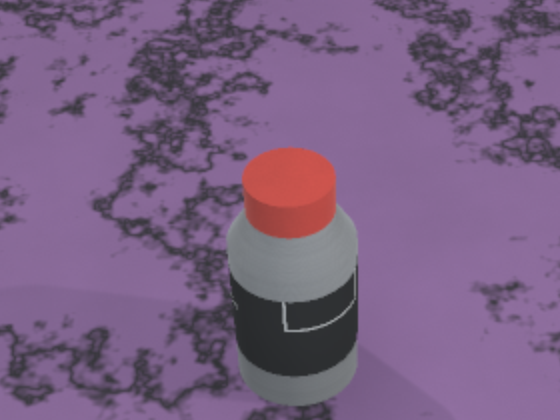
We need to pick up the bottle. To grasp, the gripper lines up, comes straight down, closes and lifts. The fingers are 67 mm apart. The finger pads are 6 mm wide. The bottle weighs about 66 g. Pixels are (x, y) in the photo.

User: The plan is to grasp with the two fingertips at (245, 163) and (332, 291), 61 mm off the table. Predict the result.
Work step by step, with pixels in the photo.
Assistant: Way in: clear.
The fingers overlap it by 22 mm from their tips.
Width at the pads: 35 mm
Once gripped, the pads press on it about 30° from head-on.
Weight: about 66 g
Center of mass: (294, 285), 1 mm horizontally from the middle of where it's gripped
The pads can hold that.
Answer: It's held firmly, and lifts cleanly.
